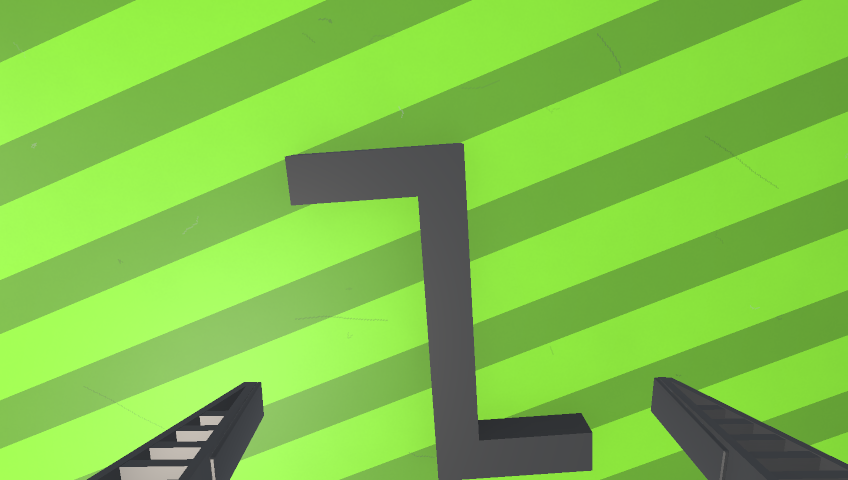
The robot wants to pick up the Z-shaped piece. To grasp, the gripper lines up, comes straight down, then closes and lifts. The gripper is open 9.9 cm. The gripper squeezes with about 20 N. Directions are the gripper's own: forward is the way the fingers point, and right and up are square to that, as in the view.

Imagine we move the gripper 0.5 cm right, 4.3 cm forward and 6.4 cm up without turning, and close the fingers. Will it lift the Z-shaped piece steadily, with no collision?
No.

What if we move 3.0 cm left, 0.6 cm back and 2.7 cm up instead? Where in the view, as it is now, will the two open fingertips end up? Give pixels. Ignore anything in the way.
(115, 308) and (546, 304)

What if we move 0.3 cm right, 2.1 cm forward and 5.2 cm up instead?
(283, 185) and (645, 183)
